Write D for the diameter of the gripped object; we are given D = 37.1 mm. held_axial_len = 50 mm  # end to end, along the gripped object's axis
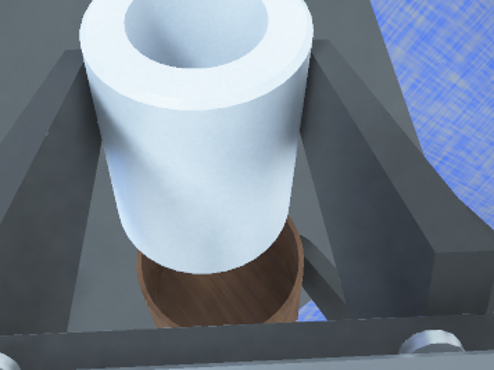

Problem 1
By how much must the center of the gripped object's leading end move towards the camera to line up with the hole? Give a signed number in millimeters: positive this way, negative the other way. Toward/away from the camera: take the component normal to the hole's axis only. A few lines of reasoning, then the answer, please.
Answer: Leading end at (203, 194), hole at (219, 255)
Gap along the axis ≈ 24.7 mm
Pushed straight in, it lands at (210, 244)
Its miss has a component of 12.2 px further from the camera
Scale that way ≈ 3.8 px/mm
Offset = 12.2 / 3.8 = 3.2 mm
=> 3.2
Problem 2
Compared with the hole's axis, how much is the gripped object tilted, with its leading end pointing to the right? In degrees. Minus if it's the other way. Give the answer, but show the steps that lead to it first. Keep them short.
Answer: Leading end at (203, 194)
30 mm back along its center line: (199, 101)
If it were straight, that would be at (190, 110)
The difference has a component of 9.8 px to the right
At about 5.53 px/mm, that's 9.8 / 5.53 = 1.8 mm
Its back end leans asin(1.8 / 30) = 3° that way, so its leading end points to the left
=> -3
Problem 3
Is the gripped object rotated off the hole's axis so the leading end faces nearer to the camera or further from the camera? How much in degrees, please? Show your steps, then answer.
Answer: If it were straight, the gripped object would be seen about 30° from end-on
It's seen about 34° from end-on
Its back end leans 34 - 30 = 4° further from the camera, so its leading end points nearer to the camera
=> nearer, 4°
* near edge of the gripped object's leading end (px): (214, 272)
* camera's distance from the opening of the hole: 15.7 cm
